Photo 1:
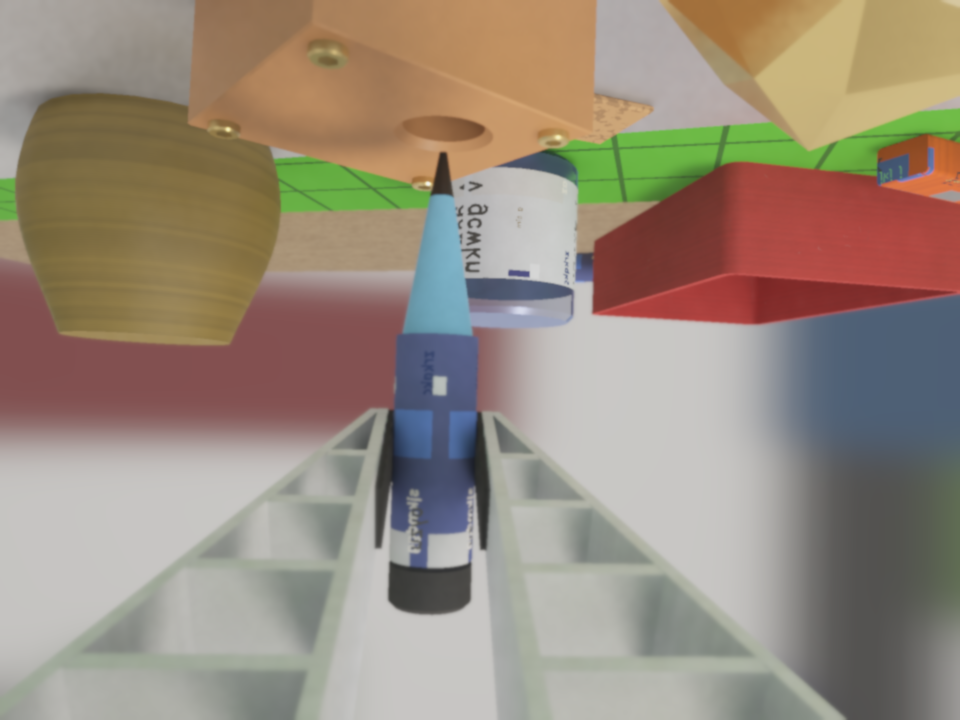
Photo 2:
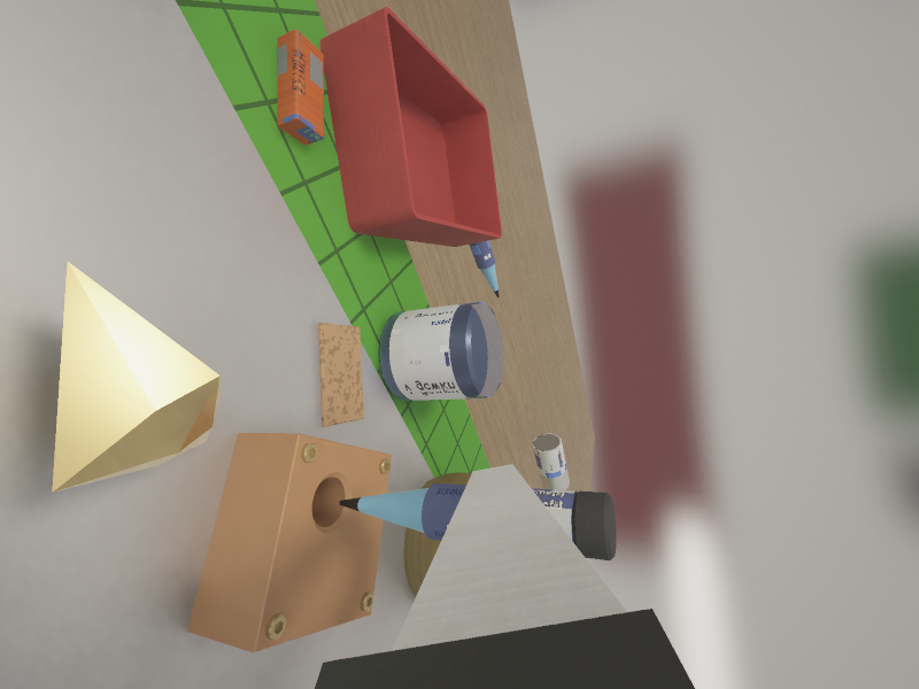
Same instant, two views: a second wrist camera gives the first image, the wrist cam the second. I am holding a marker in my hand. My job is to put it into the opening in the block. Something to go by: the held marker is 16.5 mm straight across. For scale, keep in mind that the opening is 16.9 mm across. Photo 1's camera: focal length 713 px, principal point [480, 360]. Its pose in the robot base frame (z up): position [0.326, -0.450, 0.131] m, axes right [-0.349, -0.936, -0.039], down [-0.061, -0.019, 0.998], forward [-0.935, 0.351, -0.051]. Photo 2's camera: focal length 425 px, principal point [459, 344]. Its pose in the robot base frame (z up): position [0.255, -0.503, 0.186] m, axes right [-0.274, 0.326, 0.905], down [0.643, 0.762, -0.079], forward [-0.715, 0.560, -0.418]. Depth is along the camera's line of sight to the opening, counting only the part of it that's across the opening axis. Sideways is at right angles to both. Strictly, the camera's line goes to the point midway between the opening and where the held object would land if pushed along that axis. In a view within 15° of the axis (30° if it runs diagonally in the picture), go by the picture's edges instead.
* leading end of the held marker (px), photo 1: [443, 152]
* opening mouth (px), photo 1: [443, 135]
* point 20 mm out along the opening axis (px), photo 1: [439, 232]
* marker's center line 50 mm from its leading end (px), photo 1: [435, 398]
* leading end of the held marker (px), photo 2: [340, 502]
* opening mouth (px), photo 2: [332, 501]
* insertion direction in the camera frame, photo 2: [-0.90, 0.08, 0.42]
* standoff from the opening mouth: 0.0036 m
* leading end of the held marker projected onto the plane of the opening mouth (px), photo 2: [332, 501]
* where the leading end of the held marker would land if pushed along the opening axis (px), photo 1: [444, 135]
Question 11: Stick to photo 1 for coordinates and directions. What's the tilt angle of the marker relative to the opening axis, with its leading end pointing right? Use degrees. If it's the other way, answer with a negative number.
-1
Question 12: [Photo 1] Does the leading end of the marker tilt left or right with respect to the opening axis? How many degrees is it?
left, 1 degree
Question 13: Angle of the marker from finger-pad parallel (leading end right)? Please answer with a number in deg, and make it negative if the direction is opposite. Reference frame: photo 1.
0
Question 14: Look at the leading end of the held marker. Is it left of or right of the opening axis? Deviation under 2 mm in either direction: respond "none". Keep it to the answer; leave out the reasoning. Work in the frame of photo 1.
none
